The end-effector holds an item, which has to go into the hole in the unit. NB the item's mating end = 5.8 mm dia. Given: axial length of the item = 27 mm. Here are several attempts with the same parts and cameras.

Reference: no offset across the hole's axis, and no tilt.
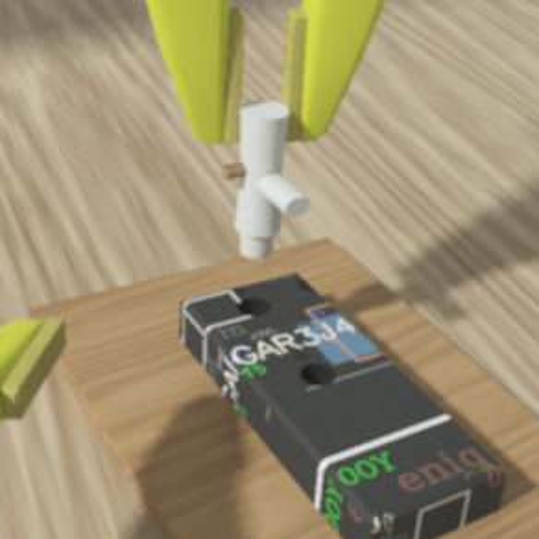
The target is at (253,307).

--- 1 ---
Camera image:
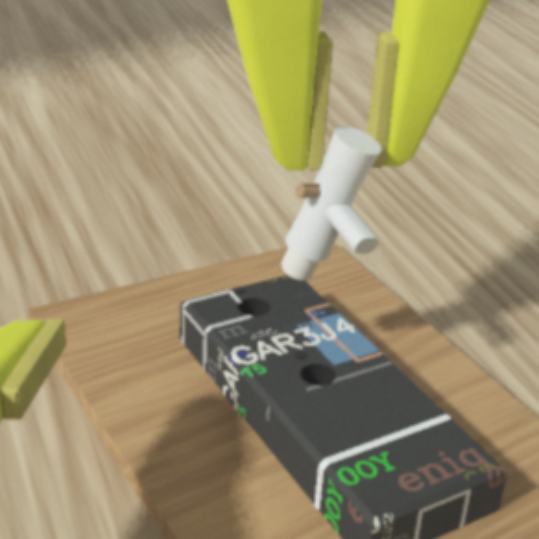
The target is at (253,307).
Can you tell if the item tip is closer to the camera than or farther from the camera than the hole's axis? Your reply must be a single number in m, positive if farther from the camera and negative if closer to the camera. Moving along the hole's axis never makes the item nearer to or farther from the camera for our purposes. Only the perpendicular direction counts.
-0.0046

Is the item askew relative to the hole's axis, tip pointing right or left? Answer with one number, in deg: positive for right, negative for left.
-18

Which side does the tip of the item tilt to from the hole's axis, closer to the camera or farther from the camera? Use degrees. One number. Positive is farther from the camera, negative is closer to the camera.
2
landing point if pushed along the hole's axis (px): (292,324)

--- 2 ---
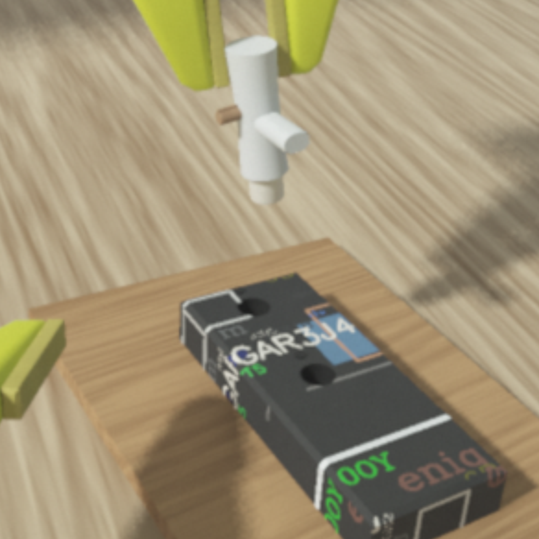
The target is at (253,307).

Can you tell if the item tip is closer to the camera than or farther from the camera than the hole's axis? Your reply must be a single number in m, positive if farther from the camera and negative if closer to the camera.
-0.0015

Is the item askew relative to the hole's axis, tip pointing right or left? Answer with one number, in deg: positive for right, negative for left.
9

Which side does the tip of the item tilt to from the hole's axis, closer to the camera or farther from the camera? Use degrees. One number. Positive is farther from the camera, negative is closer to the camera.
2
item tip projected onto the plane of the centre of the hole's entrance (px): (260,312)

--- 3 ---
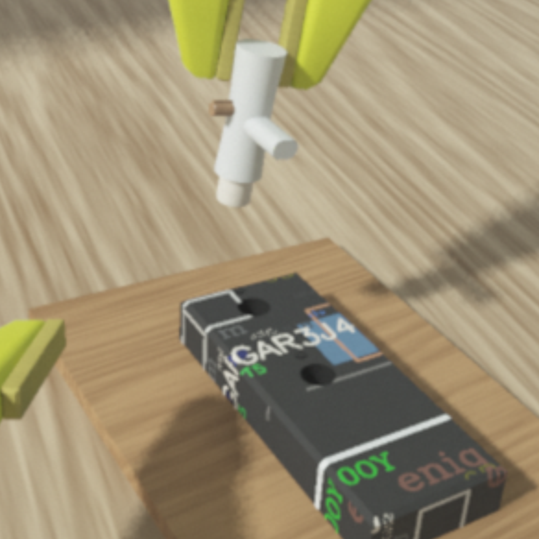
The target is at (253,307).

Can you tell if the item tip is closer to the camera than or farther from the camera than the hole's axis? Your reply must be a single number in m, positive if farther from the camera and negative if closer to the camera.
-0.0014

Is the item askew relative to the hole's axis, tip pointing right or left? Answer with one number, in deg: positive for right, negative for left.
-7

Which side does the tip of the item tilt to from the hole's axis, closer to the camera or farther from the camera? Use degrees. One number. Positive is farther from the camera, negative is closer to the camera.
-2
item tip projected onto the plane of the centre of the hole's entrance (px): (228,310)

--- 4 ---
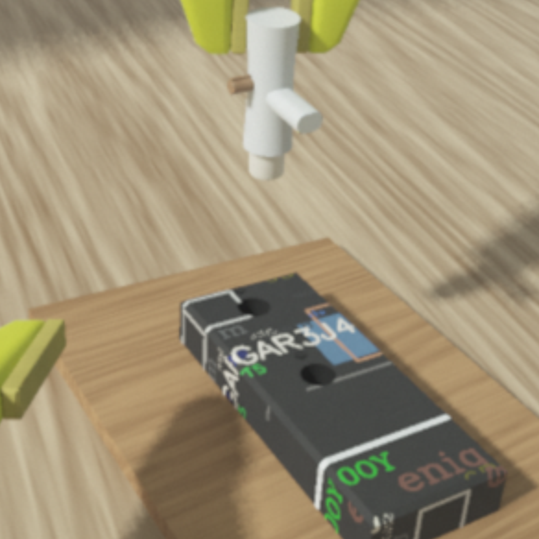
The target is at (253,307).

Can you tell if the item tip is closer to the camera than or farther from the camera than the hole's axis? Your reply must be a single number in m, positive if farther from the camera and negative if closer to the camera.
-0.0031

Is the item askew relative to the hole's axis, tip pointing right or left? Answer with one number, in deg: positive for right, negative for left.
1

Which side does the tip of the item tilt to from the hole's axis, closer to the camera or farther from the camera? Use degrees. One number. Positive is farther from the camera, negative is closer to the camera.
4
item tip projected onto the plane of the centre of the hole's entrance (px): (258,316)

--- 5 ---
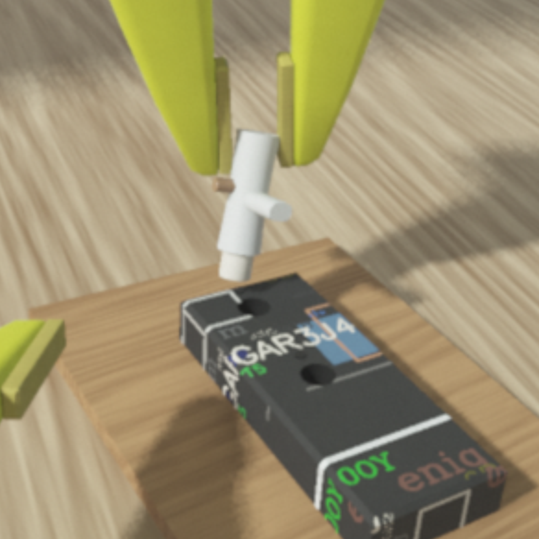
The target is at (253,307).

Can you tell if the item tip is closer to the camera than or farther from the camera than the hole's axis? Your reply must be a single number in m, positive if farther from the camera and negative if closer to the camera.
0.0046

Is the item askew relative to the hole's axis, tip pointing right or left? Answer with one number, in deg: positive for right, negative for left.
-7

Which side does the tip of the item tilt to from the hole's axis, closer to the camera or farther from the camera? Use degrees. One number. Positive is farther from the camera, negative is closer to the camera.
-20
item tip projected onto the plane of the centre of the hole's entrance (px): (234,292)

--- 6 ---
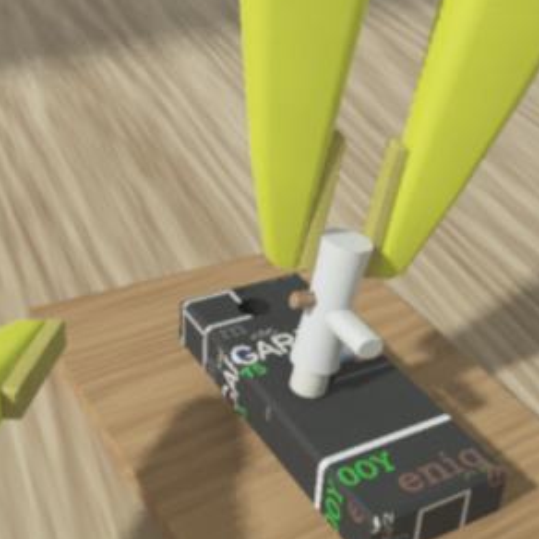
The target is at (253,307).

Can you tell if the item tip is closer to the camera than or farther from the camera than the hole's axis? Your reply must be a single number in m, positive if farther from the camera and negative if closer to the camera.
-0.0235

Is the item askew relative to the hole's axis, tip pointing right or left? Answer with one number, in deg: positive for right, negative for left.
-9

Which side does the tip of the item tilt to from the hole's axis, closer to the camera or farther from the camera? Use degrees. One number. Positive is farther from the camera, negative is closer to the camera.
-7
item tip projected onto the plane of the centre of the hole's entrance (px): (307,391)

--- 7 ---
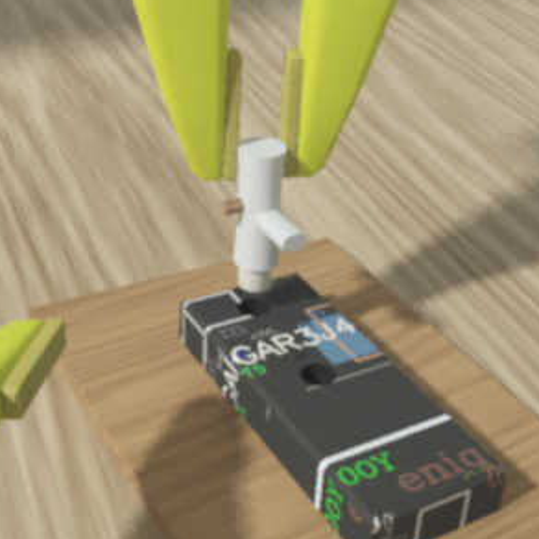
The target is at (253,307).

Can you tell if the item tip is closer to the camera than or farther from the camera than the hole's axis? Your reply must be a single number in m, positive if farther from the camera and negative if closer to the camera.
-0.0001

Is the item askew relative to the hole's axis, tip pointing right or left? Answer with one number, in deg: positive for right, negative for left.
0

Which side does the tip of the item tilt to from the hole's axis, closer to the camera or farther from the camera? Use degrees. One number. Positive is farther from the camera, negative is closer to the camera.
0
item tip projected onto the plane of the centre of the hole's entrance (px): (253,307)
